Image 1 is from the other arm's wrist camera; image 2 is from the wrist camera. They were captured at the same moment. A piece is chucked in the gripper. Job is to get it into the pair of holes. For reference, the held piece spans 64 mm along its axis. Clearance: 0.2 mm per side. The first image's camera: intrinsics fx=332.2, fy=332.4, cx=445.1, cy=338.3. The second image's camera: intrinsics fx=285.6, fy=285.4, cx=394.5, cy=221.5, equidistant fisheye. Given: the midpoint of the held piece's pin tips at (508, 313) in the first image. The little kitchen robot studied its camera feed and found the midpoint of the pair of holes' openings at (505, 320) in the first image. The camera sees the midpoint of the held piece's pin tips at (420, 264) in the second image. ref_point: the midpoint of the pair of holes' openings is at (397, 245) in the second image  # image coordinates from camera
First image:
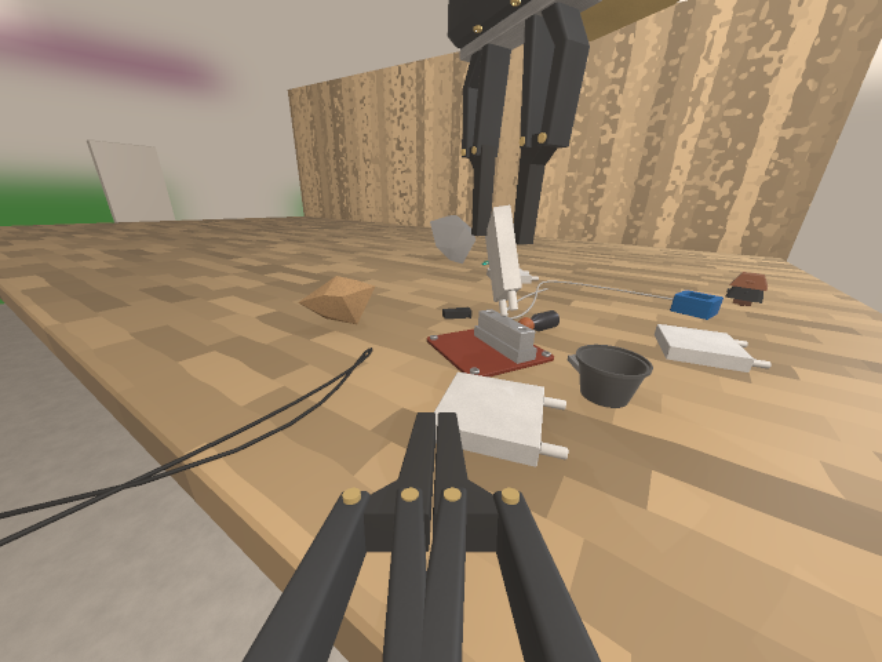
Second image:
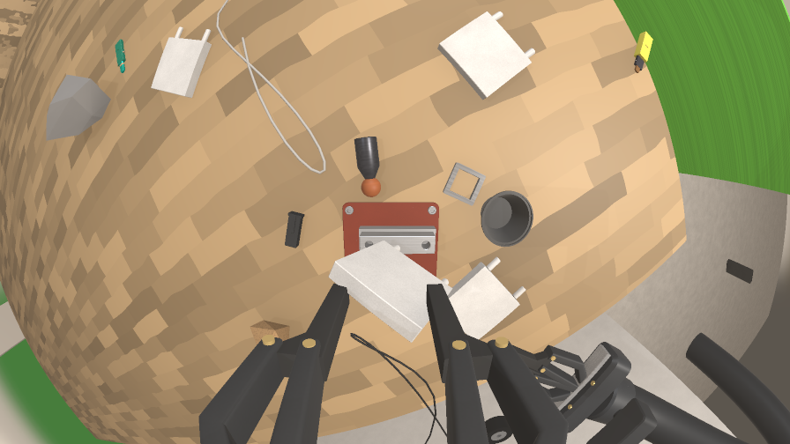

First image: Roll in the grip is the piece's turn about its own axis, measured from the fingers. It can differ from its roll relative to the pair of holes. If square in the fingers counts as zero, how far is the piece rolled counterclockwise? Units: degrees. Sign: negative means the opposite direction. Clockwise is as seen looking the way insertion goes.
-28.7

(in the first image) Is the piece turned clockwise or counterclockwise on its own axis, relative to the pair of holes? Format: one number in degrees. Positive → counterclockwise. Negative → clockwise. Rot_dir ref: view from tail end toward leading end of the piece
-27.9

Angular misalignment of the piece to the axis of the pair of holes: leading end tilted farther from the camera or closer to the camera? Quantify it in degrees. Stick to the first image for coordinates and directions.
closer, 22.8 degrees

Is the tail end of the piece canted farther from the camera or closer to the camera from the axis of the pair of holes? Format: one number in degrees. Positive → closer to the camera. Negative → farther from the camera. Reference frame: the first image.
-22.8

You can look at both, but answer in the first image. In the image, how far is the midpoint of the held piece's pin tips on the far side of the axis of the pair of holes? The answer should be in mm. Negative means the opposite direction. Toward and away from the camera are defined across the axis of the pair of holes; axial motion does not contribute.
-18.2

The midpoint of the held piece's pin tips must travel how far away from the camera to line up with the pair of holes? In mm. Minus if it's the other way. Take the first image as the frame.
+18.2
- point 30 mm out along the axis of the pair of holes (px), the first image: (509, 280)
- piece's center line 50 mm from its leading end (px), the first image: (498, 241)
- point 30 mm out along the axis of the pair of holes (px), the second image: (397, 260)
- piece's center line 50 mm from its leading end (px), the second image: (385, 292)
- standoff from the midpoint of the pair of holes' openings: 11.3 mm
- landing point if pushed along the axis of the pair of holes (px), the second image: (419, 259)
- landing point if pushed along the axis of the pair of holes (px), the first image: (506, 328)
